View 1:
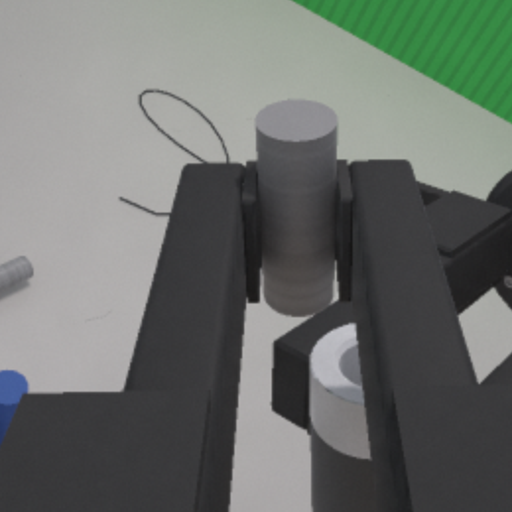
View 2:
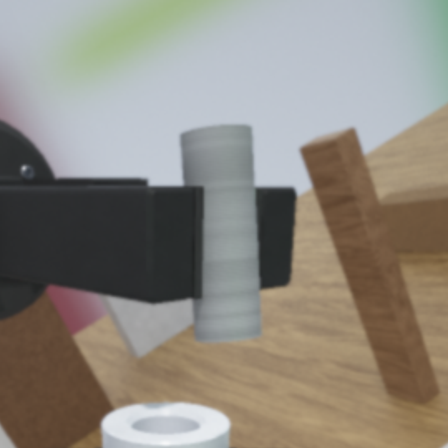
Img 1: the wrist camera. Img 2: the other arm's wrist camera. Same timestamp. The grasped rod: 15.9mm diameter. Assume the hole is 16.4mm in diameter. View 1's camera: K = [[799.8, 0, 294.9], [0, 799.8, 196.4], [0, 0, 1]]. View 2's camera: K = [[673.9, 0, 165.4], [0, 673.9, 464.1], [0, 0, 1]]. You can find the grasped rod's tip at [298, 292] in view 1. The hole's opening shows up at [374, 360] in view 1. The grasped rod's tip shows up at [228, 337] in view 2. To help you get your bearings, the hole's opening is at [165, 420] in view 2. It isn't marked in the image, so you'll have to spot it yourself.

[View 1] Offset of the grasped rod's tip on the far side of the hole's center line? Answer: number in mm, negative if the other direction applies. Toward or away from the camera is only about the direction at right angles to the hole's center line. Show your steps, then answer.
View 1: tip at [298, 292], hole at [374, 360]
View 2: tip at [228, 337], hole at [165, 420]
Let g be the gap along the axis, d the offset away from view 1's camera, and s the offset to the right in view 1
s ≈ -17.4 mm
In view 1 it looks 14.0 mm out along the axis: 0.77 g + 0.64 d + 0.04 s = 14.0
In view 2 it looks 19.8 mm out along the axis: 0.95 g - 0.25 d - 0.19 s = 19.8
Solving: g = 17.8 mm, d = 1.6 mm
=> 1.6
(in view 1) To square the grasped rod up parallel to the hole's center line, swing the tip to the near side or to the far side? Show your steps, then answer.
If it were straight, the grasped rod would be seen about 55° from end-on
It's seen about 47° from end-on
Its tail end leans 55 - 47 = 8° to the near side, so its tip points to the far side
=> Near side
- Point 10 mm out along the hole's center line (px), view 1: [375, 325]
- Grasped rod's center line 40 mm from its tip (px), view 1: [296, 140]
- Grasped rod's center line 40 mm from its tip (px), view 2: [217, 155]
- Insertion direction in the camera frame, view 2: [0.00, 0.93, 0.38]
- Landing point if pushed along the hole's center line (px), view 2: [225, 409]
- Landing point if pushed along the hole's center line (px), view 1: [299, 354]
